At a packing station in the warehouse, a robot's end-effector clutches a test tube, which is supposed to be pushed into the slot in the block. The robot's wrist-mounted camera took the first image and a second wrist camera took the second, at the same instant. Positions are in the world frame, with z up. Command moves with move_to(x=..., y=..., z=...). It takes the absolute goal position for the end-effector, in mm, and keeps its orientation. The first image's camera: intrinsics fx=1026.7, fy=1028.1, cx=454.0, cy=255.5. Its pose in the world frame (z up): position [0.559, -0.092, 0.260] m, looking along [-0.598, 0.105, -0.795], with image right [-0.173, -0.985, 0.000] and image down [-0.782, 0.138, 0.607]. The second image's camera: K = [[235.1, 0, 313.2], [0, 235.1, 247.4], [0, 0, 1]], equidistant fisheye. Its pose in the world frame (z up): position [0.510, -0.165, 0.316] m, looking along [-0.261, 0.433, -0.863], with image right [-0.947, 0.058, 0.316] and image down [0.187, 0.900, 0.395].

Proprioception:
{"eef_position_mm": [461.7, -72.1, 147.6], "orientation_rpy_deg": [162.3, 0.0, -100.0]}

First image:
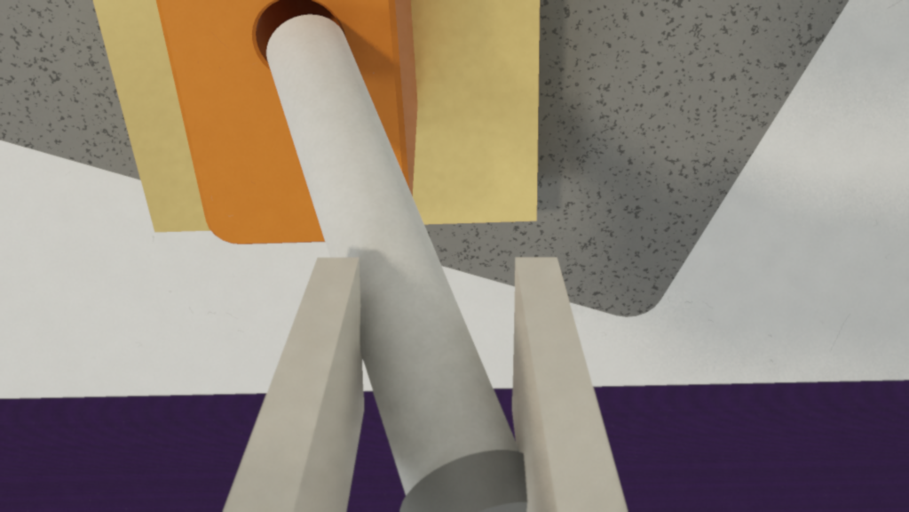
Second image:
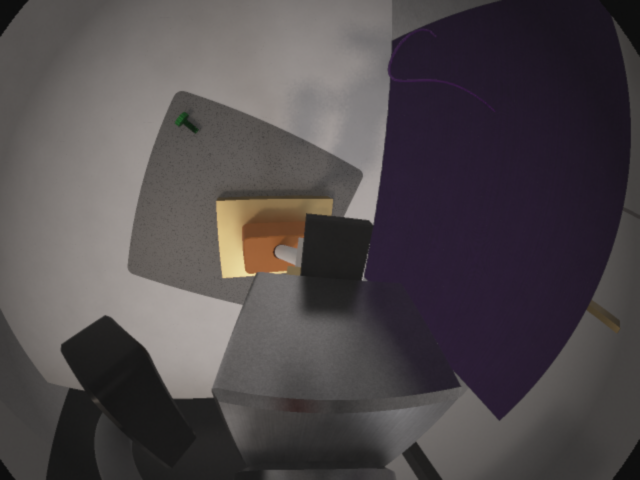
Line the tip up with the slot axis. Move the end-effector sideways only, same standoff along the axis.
move_to(x=461.9, y=-70.3, z=147.6)
